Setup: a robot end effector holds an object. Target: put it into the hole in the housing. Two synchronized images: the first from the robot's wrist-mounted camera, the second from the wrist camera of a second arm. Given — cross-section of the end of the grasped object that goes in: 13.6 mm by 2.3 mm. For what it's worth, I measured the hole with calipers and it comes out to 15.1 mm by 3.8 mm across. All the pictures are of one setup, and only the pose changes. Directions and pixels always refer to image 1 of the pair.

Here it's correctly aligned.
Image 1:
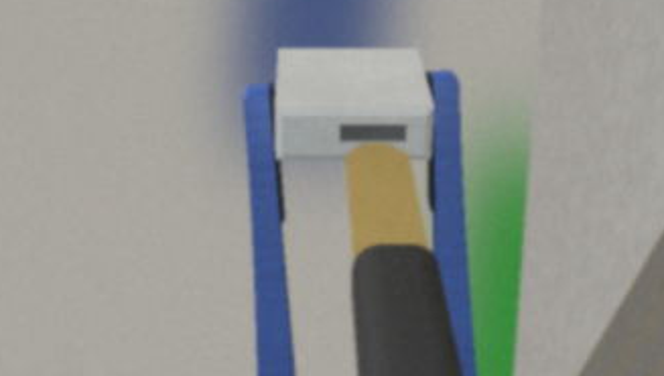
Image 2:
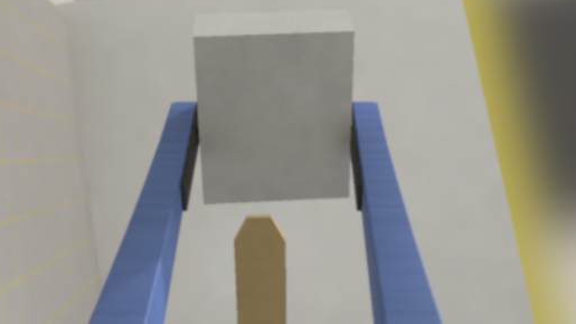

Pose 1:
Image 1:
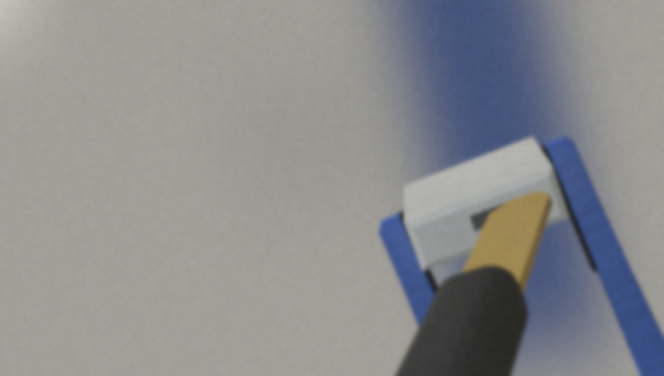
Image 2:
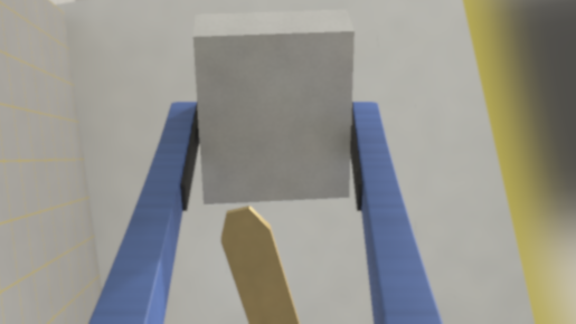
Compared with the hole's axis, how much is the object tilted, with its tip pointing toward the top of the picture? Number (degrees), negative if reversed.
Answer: 6
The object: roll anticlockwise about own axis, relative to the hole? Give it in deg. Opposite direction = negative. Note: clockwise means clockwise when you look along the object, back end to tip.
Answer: 1
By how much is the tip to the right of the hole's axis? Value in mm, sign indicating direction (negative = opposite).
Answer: 3.8
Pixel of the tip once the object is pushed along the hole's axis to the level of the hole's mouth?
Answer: (521, 190)

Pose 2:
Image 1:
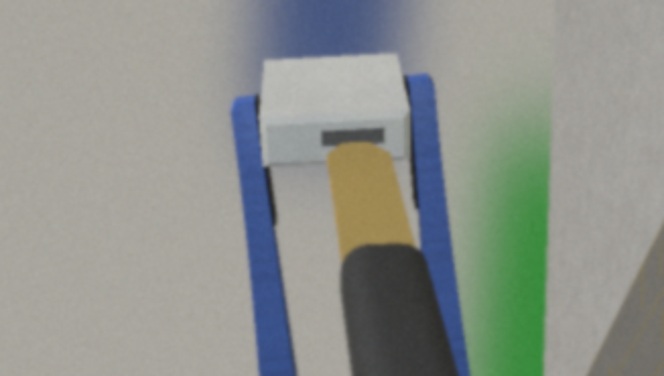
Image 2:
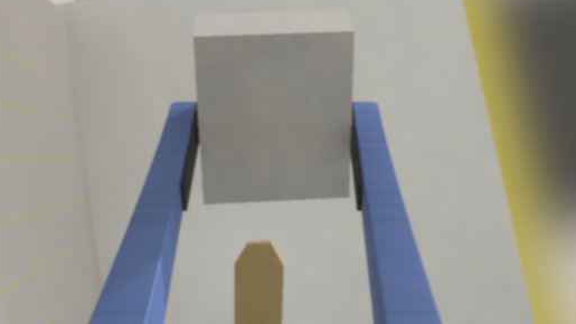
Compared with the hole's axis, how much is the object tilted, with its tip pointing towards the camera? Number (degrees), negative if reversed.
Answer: 0
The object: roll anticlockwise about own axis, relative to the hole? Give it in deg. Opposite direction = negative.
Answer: -3
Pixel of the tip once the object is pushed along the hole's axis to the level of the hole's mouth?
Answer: (352, 112)
